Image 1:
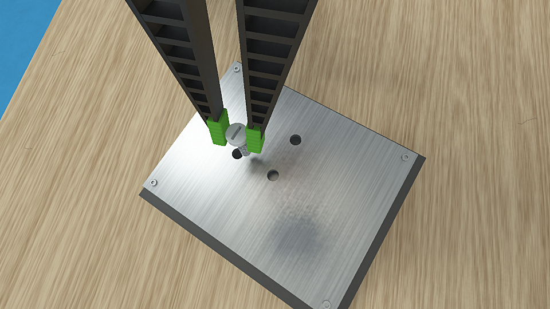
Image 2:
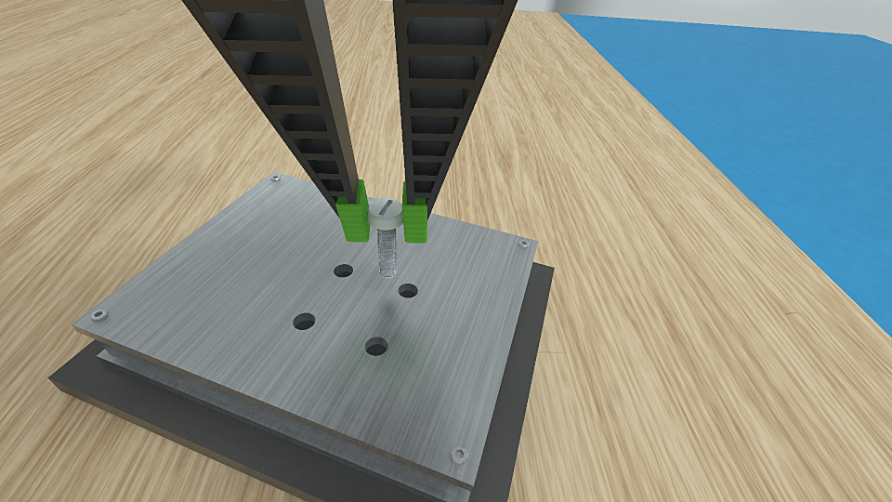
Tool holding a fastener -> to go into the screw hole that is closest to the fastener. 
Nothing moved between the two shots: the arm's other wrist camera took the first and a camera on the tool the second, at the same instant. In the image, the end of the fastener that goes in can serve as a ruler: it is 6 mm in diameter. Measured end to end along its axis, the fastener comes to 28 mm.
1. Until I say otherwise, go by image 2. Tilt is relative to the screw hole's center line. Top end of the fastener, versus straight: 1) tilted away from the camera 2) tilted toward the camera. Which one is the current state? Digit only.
2

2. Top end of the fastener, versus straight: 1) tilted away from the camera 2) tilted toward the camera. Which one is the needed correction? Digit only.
1

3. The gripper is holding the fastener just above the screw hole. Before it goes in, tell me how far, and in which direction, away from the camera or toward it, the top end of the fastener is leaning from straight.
3 degrees, toward the camera

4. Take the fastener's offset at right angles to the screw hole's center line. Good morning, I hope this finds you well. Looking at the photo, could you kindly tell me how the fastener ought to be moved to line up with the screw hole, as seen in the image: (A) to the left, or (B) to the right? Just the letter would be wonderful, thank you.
B

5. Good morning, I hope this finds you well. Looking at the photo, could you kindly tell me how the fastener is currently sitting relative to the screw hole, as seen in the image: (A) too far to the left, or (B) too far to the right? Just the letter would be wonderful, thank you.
A
